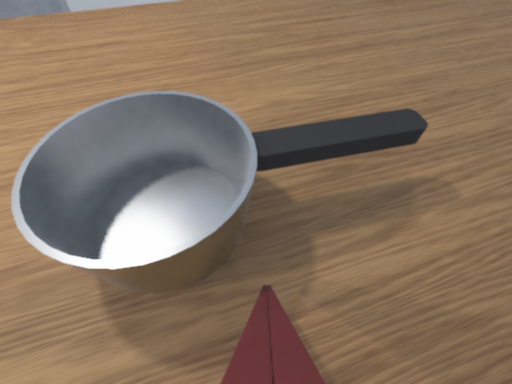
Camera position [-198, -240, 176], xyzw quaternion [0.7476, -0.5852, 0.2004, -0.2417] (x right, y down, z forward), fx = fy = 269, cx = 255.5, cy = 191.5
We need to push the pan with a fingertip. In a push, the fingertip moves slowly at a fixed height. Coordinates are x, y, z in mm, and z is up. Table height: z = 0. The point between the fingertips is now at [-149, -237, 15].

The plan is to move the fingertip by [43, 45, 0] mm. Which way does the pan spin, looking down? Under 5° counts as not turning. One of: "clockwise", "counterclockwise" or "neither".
counterclockwise
